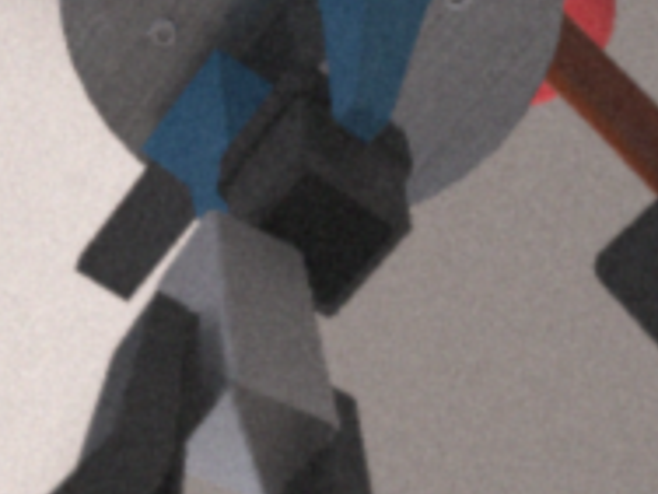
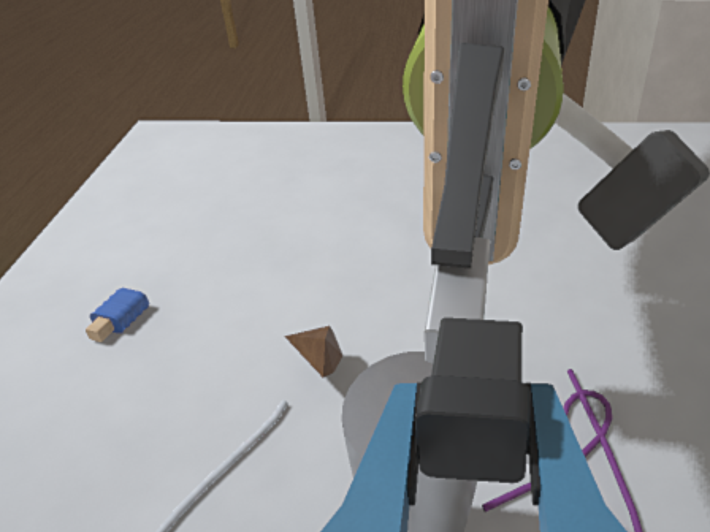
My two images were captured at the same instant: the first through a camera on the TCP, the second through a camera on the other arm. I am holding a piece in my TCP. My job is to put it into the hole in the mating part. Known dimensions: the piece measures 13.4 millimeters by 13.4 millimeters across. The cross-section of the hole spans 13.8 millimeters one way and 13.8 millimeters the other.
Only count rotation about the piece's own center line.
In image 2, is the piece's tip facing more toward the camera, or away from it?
Toward
